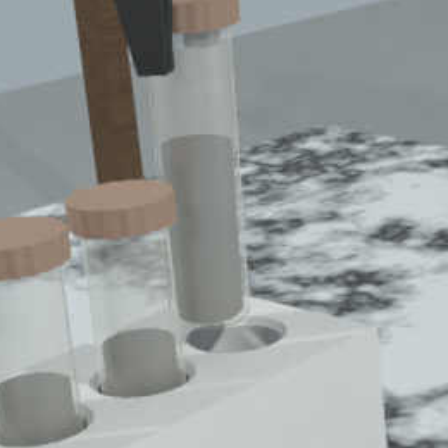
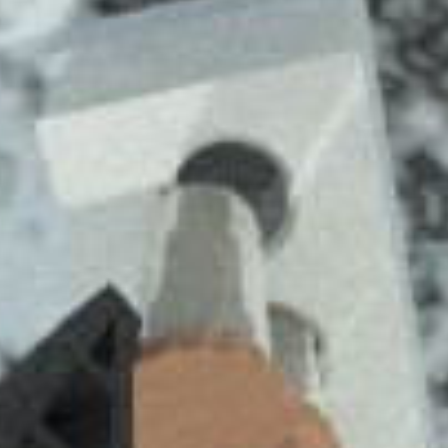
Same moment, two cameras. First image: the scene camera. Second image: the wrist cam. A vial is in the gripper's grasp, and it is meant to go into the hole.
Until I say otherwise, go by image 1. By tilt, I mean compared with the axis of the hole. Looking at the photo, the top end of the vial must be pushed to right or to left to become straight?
left
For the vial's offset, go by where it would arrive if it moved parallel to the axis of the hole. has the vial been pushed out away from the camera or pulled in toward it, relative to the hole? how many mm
pushed out away from the camera, 1 mm
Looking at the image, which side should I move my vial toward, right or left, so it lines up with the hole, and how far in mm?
Right, 5 mm
